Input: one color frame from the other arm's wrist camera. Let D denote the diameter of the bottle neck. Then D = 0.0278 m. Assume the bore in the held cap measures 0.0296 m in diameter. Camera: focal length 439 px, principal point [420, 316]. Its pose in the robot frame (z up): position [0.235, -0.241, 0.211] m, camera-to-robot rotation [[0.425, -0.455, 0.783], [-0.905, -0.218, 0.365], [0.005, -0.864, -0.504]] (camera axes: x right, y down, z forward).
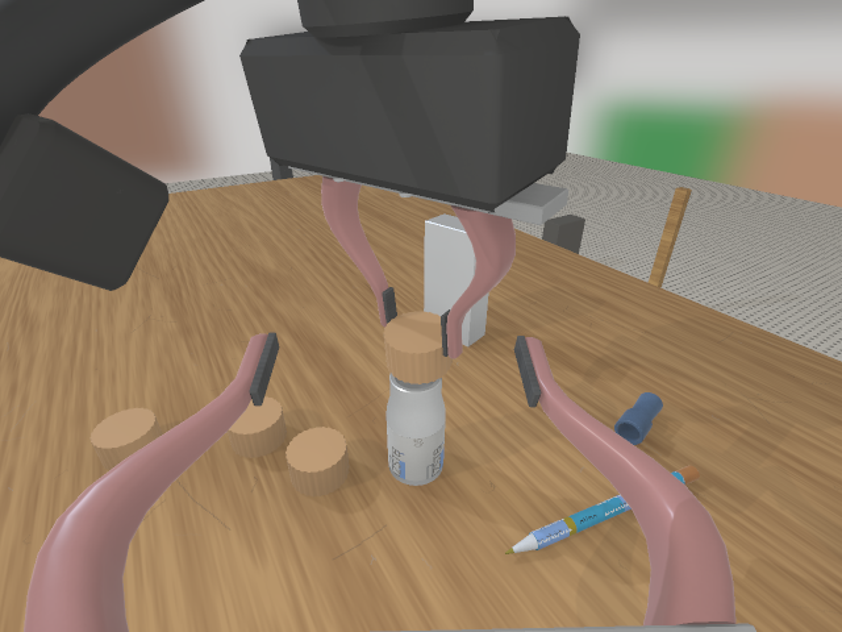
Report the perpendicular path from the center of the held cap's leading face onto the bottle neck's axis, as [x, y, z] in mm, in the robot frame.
[-1.4, 1.2, 0.0]

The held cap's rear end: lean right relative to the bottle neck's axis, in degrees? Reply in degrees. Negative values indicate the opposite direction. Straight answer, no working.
-2

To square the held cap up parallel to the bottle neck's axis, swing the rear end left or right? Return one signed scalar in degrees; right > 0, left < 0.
+2

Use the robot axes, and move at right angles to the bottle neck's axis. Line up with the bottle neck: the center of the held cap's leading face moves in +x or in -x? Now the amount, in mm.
-x, 1 mm

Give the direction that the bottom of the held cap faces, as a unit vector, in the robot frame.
[0.11, 0.01, -0.99]

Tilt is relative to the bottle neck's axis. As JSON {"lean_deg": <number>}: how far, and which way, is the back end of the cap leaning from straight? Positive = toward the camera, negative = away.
{"lean_deg": 6}
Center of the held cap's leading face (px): [419, 360]
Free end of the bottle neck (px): [415, 375]
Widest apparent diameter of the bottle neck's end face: 50 px
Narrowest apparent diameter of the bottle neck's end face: 31 px
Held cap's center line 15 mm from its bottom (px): [418, 338]
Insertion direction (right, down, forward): [0.00, 0.86, 0.50]

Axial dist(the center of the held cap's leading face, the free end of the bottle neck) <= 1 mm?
No
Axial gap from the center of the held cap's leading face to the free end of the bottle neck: 9 mm
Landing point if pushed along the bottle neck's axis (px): [419, 374]
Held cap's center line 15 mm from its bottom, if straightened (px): [419, 336]
